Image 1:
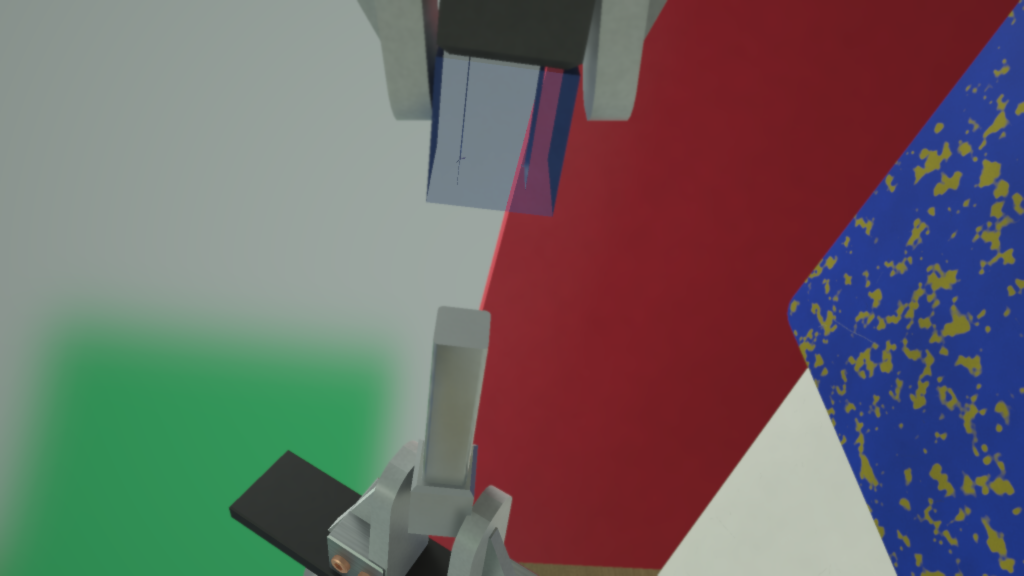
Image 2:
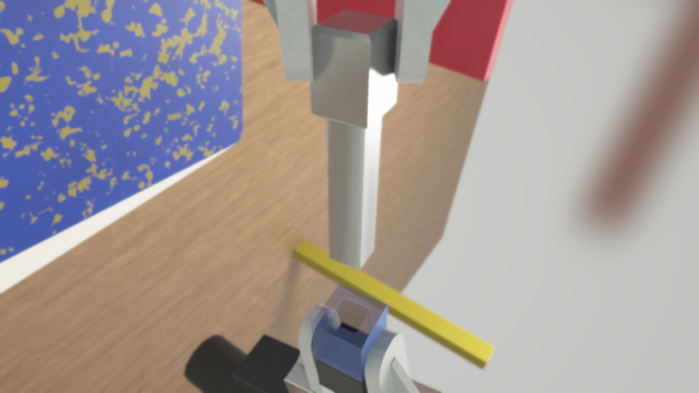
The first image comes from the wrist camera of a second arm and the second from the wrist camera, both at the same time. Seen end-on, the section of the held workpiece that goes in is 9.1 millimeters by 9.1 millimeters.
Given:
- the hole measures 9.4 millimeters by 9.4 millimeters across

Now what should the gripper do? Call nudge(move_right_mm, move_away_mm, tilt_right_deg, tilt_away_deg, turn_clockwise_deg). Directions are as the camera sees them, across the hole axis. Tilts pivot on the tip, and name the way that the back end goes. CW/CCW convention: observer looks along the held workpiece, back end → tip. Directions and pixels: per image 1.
nudge(1.6, 0.1, 0, -4, 1)
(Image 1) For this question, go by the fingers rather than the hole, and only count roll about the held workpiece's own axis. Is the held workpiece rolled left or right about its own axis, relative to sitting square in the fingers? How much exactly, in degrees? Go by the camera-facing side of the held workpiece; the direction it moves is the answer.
right, 28°
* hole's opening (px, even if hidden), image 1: (491, 178)
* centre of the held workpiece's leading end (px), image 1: (462, 326)
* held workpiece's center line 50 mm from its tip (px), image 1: (442, 490)
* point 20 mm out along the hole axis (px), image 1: (477, 288)
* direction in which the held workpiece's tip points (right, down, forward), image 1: [0.13, -0.74, -0.66]
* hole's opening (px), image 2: (349, 314)
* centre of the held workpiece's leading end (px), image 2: (351, 252)
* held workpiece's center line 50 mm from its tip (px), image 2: (354, 67)
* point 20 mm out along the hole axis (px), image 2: (347, 270)
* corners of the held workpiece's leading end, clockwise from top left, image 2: (345, 236), (375, 248), (359, 270), (327, 257)
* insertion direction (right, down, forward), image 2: [0.03, 0.75, 0.66]
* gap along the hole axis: 28.2 mm
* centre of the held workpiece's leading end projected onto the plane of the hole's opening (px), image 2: (354, 316)
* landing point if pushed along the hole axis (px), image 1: (480, 177)
